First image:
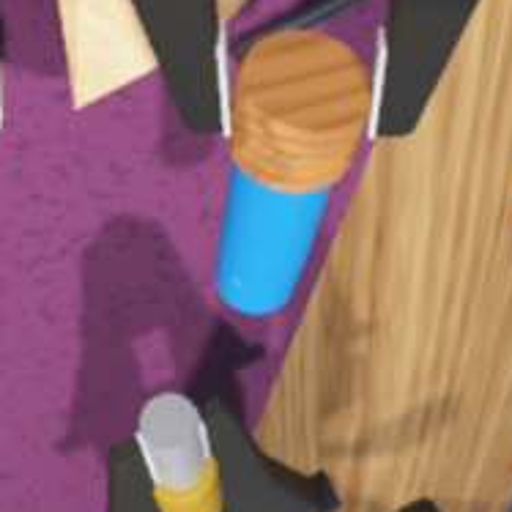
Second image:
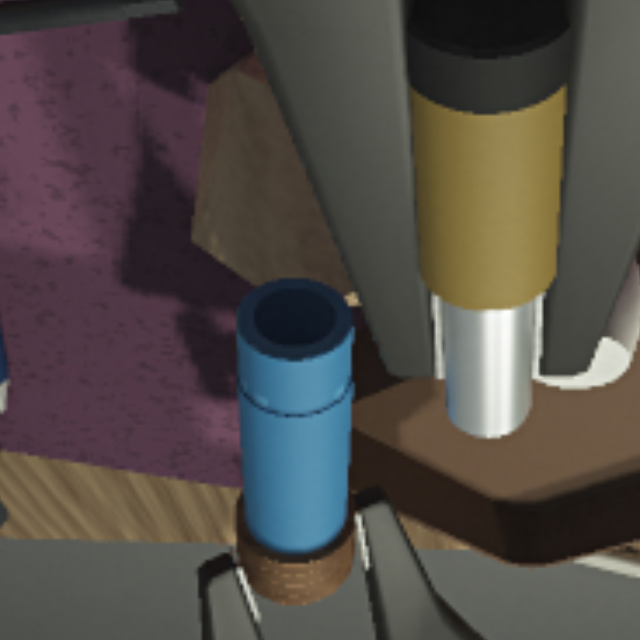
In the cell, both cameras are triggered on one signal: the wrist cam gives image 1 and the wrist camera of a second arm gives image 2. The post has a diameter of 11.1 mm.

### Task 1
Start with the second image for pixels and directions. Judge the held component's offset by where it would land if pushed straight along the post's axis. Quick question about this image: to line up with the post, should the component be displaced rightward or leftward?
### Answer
It should be displaced rightward.

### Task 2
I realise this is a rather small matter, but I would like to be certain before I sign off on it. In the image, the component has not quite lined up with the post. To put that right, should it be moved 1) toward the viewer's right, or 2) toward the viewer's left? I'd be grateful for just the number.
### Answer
1

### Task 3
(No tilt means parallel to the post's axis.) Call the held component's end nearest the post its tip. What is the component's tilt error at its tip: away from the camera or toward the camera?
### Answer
The tip is off by 4° away from the camera.

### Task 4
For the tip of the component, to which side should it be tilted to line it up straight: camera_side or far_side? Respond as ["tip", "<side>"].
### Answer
["tip", "camera_side"]

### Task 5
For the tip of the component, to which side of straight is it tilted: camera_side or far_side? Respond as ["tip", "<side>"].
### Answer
["tip", "far_side"]

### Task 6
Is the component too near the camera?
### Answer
No

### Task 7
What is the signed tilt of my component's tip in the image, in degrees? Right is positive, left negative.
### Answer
8°
